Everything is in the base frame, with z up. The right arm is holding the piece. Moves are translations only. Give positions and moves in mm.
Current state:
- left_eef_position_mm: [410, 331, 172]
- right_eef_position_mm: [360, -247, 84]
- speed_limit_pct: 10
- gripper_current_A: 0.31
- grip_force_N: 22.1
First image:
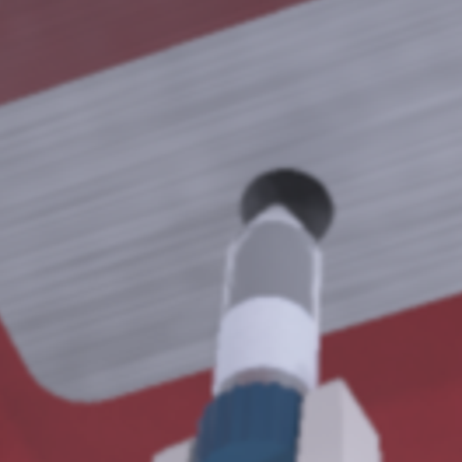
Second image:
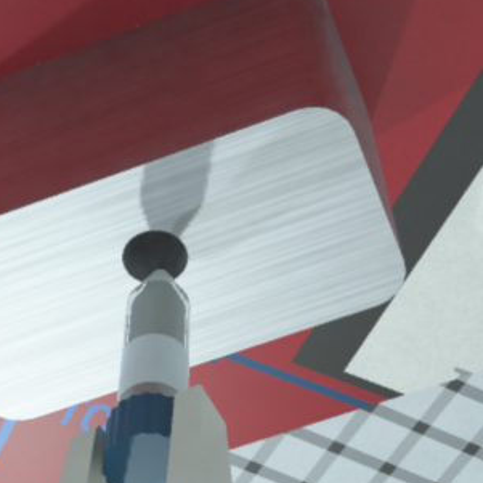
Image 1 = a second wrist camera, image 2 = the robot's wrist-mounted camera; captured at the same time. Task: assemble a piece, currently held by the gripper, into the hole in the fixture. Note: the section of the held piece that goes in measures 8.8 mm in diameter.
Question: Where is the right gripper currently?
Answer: [360, -247, 84]
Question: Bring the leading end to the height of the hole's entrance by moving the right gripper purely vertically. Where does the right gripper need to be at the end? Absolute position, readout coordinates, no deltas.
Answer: [360, -247, 81]
